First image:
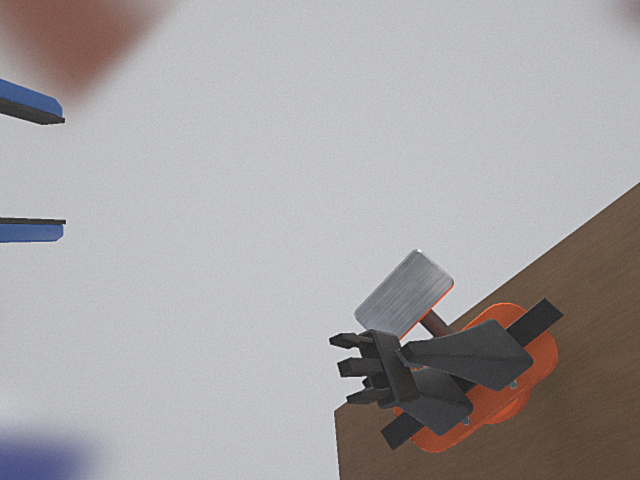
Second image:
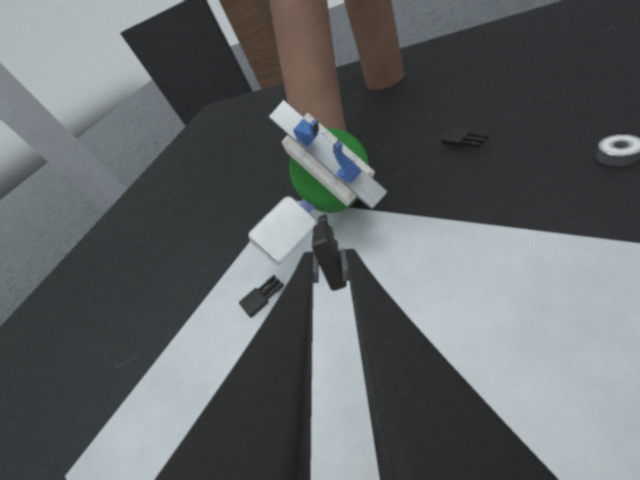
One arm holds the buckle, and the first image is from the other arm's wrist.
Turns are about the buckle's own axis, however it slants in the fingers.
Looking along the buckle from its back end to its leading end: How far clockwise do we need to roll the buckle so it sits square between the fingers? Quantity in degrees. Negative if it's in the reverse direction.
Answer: 17.6

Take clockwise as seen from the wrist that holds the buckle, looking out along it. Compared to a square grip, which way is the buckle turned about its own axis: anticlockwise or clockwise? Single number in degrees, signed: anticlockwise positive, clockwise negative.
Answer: 17.6

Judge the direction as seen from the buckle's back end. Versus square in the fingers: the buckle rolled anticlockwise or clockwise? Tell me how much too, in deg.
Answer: Anticlockwise, 17.6°
